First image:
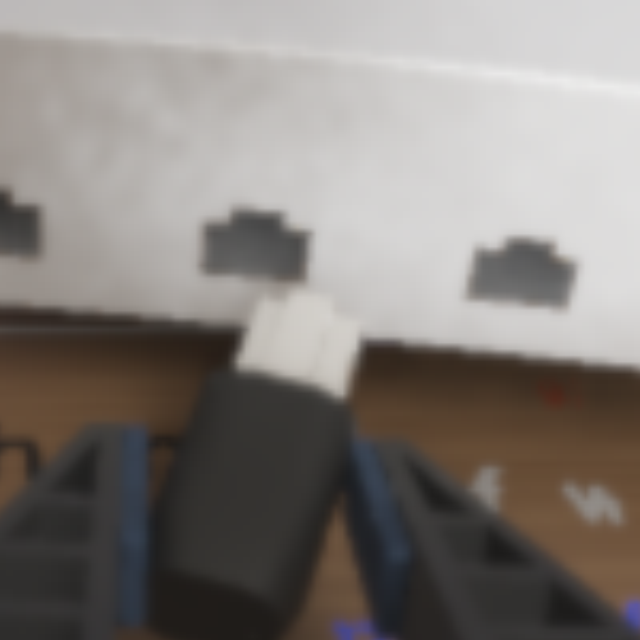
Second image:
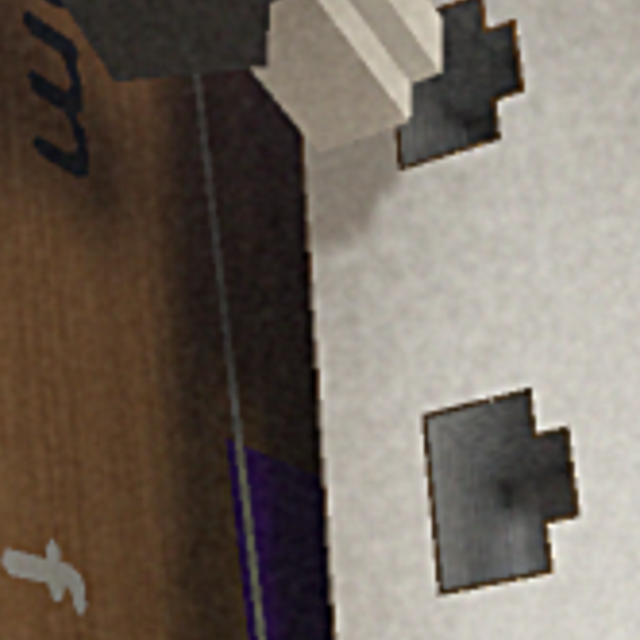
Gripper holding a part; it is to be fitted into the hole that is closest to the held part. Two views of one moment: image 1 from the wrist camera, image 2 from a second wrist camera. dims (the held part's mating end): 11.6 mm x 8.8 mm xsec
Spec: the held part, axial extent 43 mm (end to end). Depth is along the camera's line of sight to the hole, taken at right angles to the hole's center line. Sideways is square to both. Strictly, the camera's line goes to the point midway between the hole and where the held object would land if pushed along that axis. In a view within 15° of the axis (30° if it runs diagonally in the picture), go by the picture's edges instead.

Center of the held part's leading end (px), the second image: (368, 74)
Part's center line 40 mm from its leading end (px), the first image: (215, 594)
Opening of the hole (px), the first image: (255, 251)
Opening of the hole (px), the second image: (441, 80)
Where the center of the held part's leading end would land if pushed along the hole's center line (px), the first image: (311, 260)
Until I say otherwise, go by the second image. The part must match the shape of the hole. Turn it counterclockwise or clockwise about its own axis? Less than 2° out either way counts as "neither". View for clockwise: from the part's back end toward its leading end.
neither
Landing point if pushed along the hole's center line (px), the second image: (443, 162)
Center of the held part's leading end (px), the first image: (309, 329)
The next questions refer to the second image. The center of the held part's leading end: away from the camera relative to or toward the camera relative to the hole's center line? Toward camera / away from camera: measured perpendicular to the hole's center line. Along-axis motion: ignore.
Toward
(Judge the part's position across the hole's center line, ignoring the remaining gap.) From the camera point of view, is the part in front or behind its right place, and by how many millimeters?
In front, 5.8 mm
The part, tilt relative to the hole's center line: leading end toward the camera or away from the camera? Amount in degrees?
Toward, 12°
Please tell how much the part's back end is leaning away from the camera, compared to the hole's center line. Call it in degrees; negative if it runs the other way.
12
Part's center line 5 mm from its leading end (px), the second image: (331, 26)
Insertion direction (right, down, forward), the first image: [0.14, -0.71, 0.69]
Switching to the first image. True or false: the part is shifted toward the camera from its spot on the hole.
False
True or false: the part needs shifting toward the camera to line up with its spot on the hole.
True
